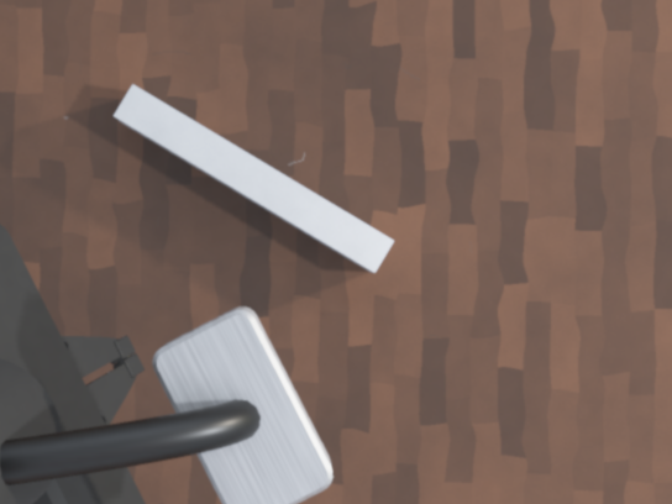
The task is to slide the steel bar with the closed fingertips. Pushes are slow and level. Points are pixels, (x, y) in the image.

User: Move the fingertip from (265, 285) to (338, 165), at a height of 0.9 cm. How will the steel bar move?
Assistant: It slides, and turns counterclockwise by about 30° (seen from above).
